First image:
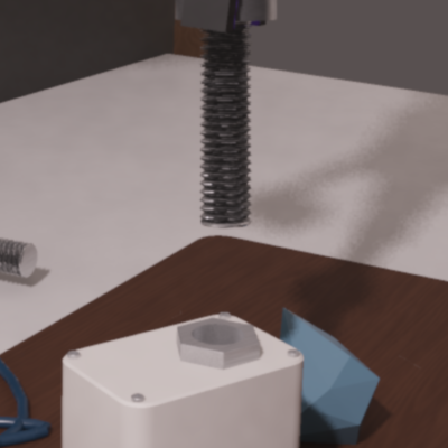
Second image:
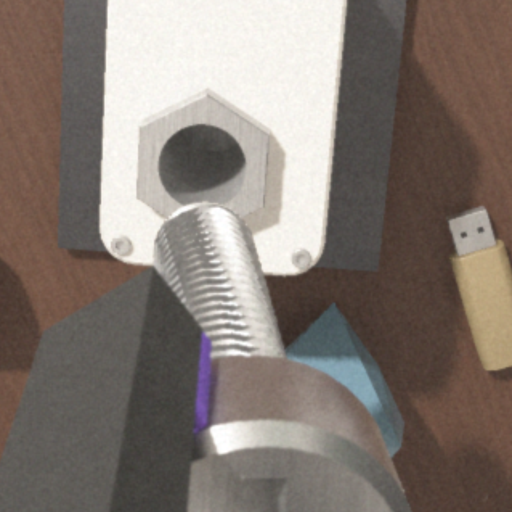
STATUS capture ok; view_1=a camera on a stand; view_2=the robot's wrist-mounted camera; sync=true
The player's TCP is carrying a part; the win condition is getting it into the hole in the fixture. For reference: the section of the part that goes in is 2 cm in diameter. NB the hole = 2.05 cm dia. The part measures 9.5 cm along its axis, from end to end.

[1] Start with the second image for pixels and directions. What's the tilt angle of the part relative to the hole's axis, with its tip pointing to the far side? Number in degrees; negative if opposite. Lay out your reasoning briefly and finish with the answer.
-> Tip at [203, 247]
50 mm back along its center line: [224, 377]
If it were straight, that would be at [183, 358]
The difference has a component of 12.5 px to the far side
At about 6.1 px/mm, that's 12.5 / 6.1 = 2.0 mm
Its tail end leans asin(2.0 / 50) = 2° that way, so its tip points to the near side
=> -2

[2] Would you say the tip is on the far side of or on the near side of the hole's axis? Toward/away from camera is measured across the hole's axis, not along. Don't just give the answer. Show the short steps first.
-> The second image: tip at [203, 247], hole at [202, 167]
The first image: tip at [225, 223], hole at [217, 334]
Let g be the gap along the axis, d the offset away from the second image's camera, and s the offset to the right in the second image
s ≈ 3.6 mm
In the second image it looks 15.1 mm out along the axis: 0.27 g + 0.96 d - 0.03 s = 15.1
In the first image it looks 41.5 mm out along the axis: 0.92 g + 0.2 d + 0.34 s = 41.5
Solving: g = 43.0 mm, d = 3.8 mm
=> Far side
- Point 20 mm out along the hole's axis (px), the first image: [219, 285]
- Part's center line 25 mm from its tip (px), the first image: [225, 158]
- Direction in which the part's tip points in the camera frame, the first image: [0.00, 1.00, 0.10]
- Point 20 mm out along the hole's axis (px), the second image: [196, 192]
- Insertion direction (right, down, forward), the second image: [0.04, -0.25, 0.97]
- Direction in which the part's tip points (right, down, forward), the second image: [-0.08, -0.32, 0.94]
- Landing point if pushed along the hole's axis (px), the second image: [214, 185]
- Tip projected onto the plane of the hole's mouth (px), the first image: [221, 329]

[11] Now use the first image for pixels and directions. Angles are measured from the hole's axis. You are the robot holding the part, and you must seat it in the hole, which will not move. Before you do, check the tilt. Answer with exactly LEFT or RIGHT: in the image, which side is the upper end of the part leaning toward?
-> LEFT

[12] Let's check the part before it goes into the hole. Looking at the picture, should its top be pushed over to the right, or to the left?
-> Right
